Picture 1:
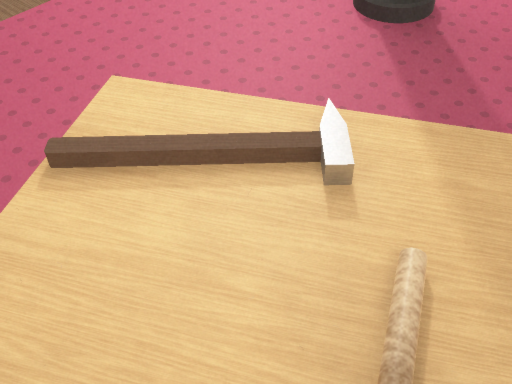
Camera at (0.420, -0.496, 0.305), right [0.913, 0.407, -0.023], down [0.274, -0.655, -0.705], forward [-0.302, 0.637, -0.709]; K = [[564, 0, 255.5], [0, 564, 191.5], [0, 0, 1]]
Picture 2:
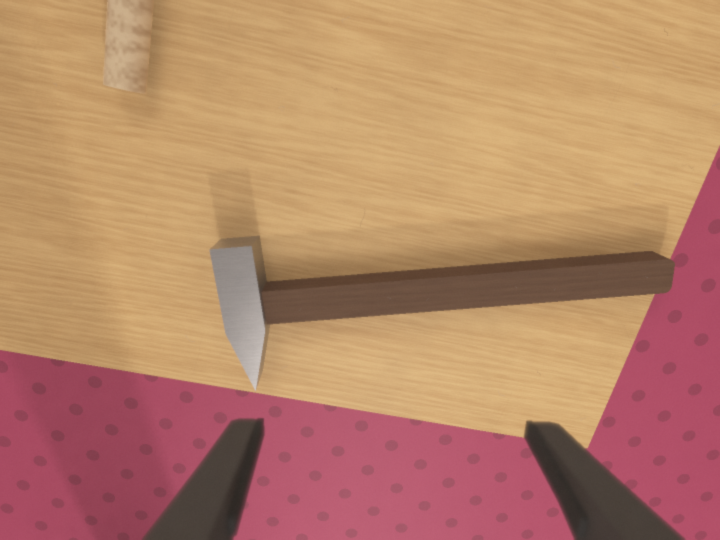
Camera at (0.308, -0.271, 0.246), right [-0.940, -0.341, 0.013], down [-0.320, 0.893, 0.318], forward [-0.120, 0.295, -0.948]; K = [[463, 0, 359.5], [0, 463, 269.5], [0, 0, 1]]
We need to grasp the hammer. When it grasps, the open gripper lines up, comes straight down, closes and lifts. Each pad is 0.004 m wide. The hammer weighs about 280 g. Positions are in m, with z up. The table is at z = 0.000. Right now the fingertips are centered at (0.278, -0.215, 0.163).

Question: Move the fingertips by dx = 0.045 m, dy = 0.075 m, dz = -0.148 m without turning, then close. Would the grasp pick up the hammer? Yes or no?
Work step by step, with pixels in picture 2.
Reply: Open fingertips: (196, 340) and (298, 341)
Their height above the table: 0.015 m
Way in: clear.
The fingers overlap it by 0.007 m from their tips.
Width at the pads: 0.017 m
Once gripped, the pads press on it about 15° from head-on.
Weight: about 280 g
Center of mass: (278, 299), 0.028 m horizontally from the middle of where it's gripped
The pads can hold that.
Answer: Yes
